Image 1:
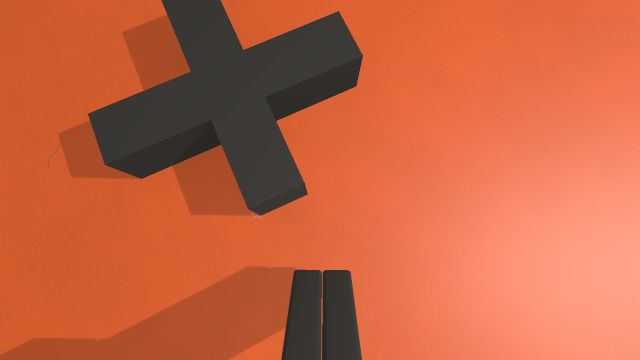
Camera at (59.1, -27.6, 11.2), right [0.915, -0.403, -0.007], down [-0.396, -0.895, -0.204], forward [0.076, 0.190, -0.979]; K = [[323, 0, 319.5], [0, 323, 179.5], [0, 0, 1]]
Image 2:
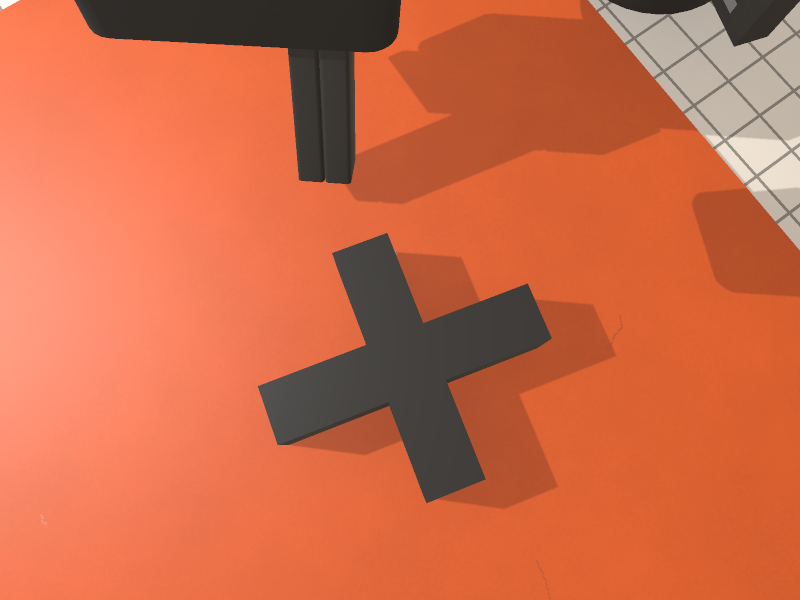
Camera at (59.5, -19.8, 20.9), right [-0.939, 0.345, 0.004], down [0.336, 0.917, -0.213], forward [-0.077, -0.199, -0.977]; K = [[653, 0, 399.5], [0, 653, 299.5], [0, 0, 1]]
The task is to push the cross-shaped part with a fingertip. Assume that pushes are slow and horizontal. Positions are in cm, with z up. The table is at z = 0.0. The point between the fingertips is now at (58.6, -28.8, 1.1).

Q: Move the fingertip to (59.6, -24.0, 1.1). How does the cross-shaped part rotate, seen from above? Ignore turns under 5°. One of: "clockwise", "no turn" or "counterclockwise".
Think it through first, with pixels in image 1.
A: The push goes from (322, 291) to (290, 138).
In image 1, it goes mostly up.
The center of mass is at (236, 98).
The push's line passes right of the center of mass.
Pushing up, right of the center of mass, turns it counterclockwise.
Answer: counterclockwise
